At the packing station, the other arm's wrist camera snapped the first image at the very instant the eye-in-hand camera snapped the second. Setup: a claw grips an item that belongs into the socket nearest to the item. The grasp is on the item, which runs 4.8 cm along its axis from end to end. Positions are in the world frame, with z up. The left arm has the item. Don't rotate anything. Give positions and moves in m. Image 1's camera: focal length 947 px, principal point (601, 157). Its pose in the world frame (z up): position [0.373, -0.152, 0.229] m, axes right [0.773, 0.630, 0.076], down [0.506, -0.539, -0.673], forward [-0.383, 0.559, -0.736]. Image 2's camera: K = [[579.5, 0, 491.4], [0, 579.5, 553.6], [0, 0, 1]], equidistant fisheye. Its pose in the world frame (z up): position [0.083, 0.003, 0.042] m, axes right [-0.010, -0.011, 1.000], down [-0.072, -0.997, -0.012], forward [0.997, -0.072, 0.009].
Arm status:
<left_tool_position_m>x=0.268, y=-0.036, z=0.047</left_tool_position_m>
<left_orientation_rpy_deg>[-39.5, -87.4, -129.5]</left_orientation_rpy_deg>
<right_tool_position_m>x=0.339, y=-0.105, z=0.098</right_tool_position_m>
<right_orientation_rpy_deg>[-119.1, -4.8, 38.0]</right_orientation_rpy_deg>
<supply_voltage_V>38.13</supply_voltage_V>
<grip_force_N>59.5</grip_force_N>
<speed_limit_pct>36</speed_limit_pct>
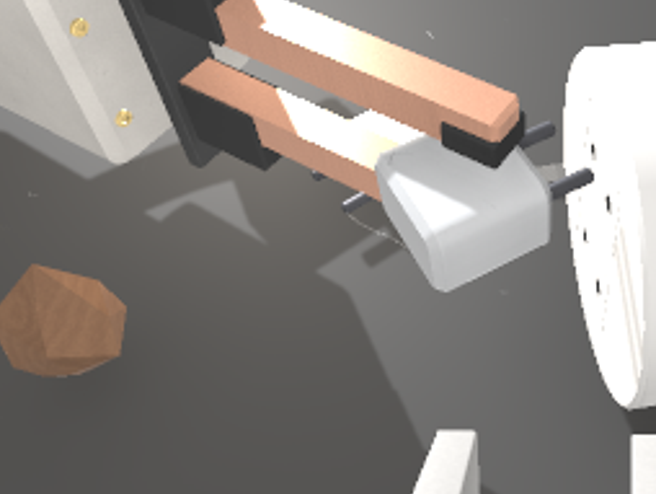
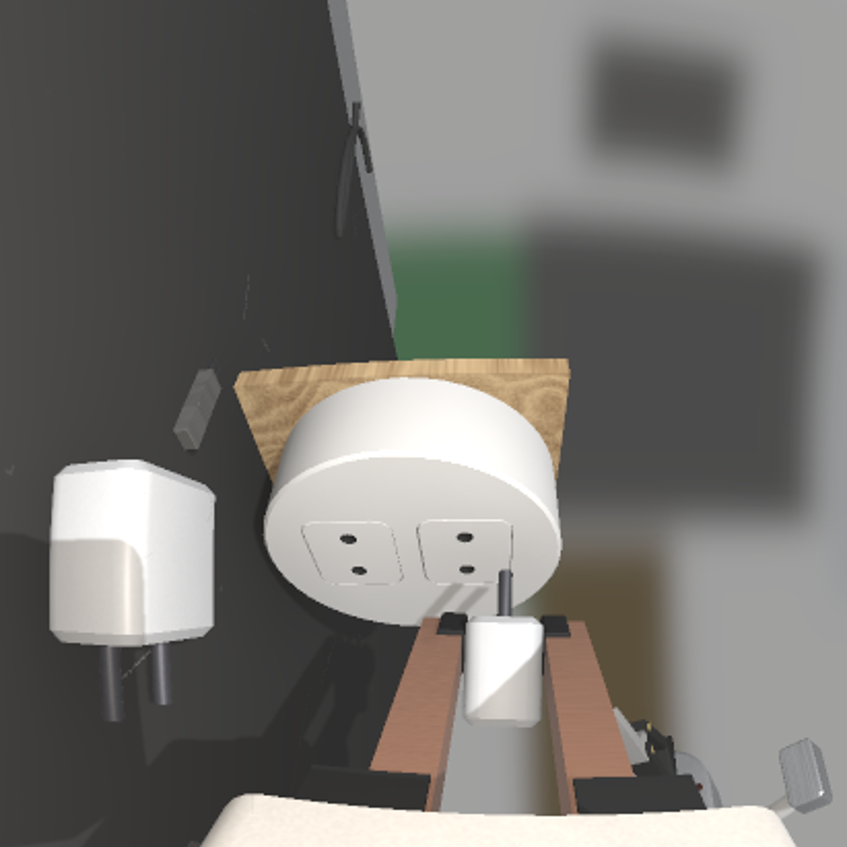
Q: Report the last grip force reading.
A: 59.5 N
